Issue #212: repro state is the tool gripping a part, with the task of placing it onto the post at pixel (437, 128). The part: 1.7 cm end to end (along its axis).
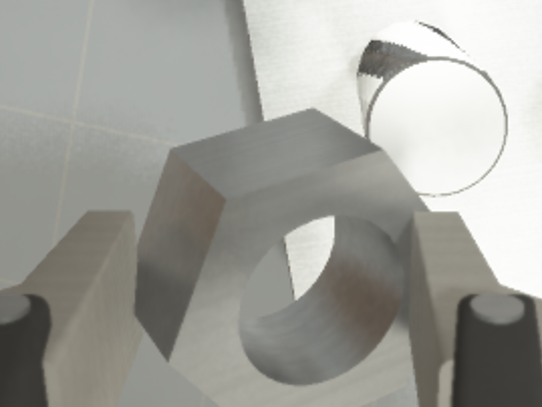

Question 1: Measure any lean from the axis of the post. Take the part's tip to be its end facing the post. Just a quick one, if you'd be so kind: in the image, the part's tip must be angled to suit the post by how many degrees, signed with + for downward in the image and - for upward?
+7°
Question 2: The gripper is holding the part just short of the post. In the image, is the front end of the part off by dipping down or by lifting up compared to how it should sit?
up
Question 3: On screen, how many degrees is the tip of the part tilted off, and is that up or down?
7°, up
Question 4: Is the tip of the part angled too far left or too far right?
Too far left
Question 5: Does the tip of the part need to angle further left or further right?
Further right
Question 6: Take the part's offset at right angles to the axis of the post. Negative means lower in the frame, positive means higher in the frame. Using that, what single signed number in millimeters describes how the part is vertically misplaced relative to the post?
-13 mm
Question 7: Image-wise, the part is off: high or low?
Low
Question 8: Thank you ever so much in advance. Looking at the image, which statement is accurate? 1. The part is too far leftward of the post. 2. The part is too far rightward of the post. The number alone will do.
1
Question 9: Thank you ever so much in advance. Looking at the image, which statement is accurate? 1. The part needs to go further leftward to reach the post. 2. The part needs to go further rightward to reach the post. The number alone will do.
2
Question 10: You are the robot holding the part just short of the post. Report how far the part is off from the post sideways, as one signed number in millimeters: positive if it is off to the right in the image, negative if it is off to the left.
-23 mm
